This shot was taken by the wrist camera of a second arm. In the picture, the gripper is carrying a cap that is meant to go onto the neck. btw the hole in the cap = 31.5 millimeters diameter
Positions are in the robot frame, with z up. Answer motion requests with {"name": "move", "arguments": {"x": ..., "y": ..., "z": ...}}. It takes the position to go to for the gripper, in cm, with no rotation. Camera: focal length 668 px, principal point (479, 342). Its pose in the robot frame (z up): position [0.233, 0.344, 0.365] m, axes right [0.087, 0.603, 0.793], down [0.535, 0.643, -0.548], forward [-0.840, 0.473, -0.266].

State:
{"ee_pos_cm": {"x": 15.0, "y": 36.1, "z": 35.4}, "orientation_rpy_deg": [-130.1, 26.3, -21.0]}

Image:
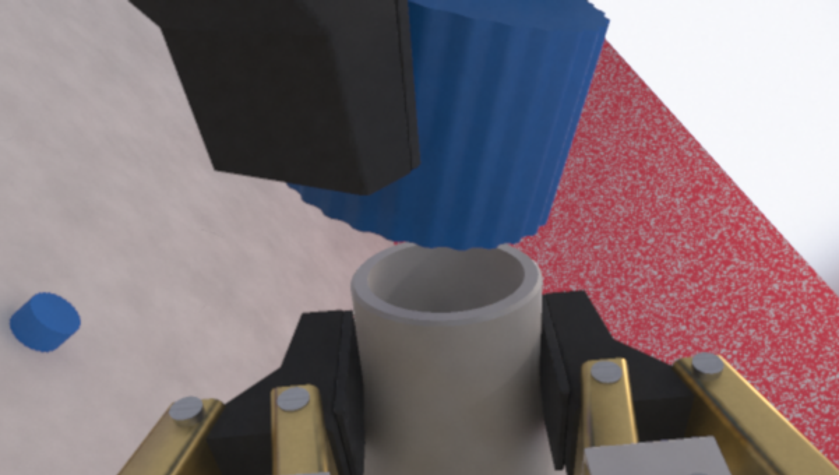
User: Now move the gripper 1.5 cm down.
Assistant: {"name": "move", "arguments": {"x": 15.0, "y": 36.1, "z": 33.9}}
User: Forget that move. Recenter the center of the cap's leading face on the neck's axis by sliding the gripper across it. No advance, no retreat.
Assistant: {"name": "move", "arguments": {"x": 13.7, "y": 36.3, "z": 35.7}}
